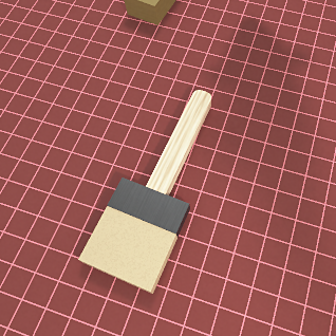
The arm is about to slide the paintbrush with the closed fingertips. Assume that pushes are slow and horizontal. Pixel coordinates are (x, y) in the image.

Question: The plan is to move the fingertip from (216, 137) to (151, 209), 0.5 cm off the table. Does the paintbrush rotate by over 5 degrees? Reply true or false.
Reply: false
